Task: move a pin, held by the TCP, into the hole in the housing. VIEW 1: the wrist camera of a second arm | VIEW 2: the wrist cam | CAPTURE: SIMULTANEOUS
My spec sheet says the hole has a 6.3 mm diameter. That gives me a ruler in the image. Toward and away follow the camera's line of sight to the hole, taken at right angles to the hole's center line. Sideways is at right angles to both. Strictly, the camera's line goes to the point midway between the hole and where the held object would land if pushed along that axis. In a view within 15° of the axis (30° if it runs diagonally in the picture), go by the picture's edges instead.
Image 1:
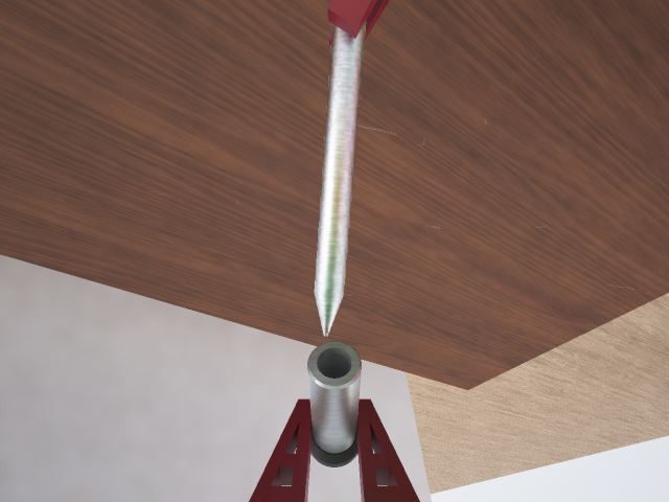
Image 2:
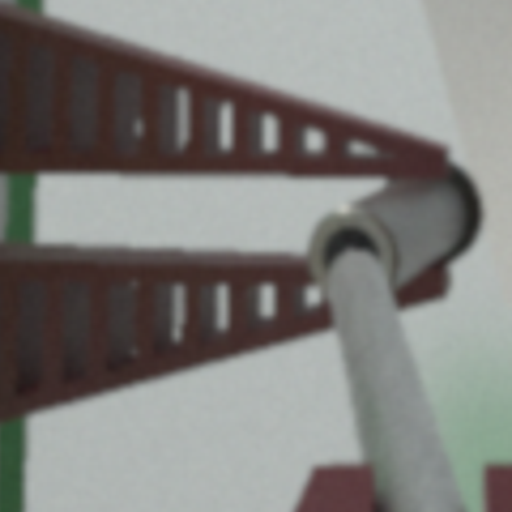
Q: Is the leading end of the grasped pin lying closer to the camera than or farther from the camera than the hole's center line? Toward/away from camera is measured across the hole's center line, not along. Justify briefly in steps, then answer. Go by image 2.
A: Image 2: tip at (349, 254), hole at (351, 258)
Image 1: tip at (325, 335), hole at (334, 362)
Let g be the gap along the axis, d the offset away from image 2's camera, and s the offset downward in image 2
s ≈ -0.4 mm
In image 2 it looks 0.0 mm out along the axis: 0.42 g + 0.91 d = 0.0
In image 1 it looks 4.3 mm out along the axis: 0.58 g - 0.7 d + 0.42 s = 4.3
Solving: g = 4.9 mm, d = -2.3 mm
=> closer

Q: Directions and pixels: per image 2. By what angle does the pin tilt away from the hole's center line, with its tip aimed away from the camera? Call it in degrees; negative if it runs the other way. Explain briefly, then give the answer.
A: Tip at (349, 254)
30 mm back along its center line: (383, 382)
If it were straight, that would be at (193, 344)
The difference has a component of 132.9 px closer to the camera
At about 12.94 px/mm, that's 132.9 / 12.94 = 10.3 mm
Its tail end leans asin(10.3 / 30) = 20° that way, so its tip points farther from the camera
=> 20

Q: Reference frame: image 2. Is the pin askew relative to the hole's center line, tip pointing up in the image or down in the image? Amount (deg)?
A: 17° up

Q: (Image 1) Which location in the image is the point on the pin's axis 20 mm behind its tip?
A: (334, 219)

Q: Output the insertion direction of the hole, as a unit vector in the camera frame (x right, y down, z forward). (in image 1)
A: [0.00, 0.83, 0.55]

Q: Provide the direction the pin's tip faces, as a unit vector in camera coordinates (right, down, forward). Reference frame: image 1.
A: [-0.08, 0.99, 0.13]

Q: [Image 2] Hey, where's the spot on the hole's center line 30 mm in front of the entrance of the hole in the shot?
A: (204, 344)

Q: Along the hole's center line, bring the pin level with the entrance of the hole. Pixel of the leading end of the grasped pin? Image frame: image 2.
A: (367, 243)

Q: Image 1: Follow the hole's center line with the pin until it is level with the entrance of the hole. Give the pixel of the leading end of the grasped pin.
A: (326, 353)

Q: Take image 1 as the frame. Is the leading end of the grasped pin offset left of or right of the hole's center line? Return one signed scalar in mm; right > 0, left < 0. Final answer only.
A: -1.5

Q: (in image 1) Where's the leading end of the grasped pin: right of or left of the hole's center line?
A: left

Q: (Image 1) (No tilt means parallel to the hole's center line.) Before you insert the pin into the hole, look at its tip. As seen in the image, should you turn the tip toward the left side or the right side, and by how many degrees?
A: The right side, 5 degrees

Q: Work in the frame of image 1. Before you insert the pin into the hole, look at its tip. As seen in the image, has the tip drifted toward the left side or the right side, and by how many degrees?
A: The left side, 5 degrees
